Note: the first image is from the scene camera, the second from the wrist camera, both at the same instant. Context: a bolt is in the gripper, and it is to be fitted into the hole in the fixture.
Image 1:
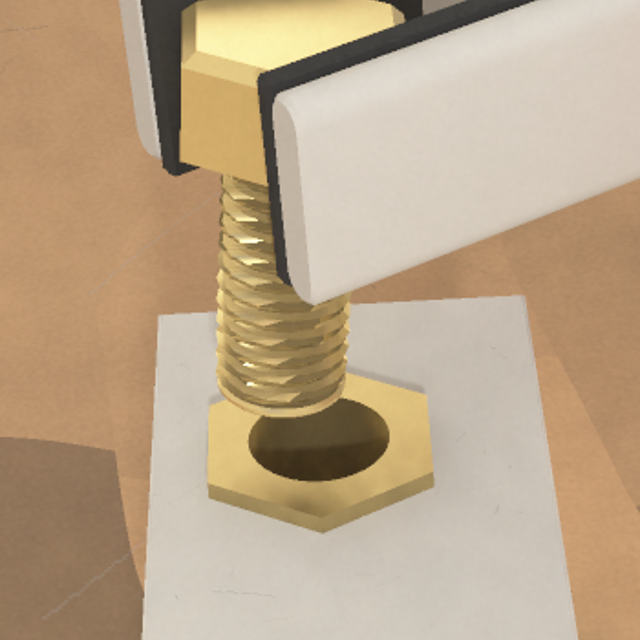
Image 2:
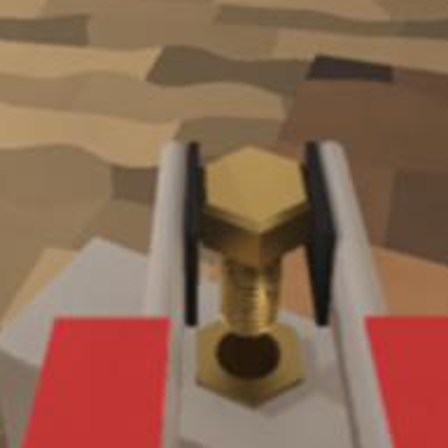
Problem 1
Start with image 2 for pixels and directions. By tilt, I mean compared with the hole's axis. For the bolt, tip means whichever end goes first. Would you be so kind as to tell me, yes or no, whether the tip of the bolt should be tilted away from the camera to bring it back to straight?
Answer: No
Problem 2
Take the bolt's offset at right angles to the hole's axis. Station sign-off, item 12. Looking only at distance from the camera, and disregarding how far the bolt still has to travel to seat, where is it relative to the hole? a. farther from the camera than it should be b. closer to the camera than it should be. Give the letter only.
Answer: a
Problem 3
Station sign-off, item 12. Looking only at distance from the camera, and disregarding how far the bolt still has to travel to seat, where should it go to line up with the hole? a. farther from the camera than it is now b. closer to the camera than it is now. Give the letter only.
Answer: b
